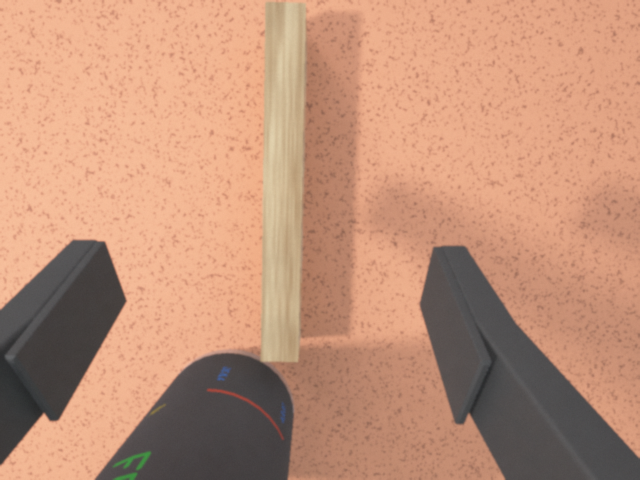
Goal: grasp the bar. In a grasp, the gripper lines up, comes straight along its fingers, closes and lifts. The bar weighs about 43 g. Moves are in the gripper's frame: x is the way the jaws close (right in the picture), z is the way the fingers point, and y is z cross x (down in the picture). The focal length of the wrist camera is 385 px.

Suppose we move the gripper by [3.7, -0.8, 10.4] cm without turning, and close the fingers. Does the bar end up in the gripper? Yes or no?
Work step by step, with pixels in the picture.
Open fingertips: [290, 113] and [457, 117]
Their height above the table: 1.1 cm
Way in: a finger hits the bar at [269, 156].
Answer: No
